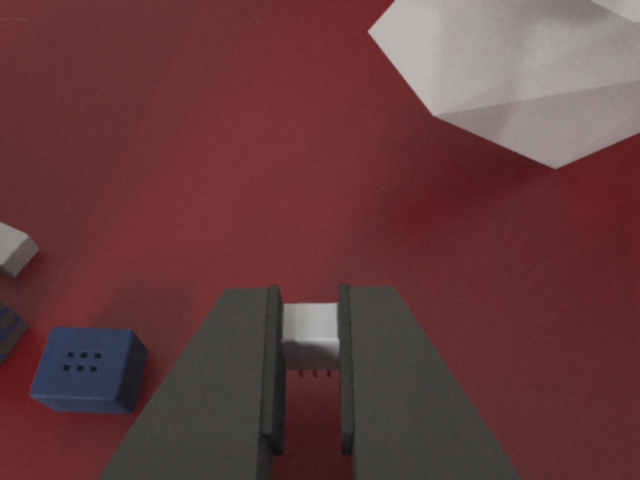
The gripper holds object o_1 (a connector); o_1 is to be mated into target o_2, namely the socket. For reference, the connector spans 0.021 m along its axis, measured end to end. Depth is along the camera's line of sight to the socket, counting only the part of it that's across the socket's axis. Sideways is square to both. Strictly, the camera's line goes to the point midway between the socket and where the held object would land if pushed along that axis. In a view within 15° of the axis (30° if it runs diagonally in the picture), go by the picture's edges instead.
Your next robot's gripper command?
Roll the connector 2° clockwise, as seen from its tail end. Shift the connector 0.0349 m left and 0.0262 m farther from the camera. Then guide it straight in.
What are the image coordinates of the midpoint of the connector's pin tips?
[315, 368]
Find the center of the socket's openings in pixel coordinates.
[82, 361]
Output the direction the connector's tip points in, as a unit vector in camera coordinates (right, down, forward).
[0.03, 0.55, 0.84]
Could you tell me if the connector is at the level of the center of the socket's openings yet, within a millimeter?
Yes
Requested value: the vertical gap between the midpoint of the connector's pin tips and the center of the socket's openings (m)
0.0003 m
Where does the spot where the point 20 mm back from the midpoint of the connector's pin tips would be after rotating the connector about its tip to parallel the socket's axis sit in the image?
[315, 326]
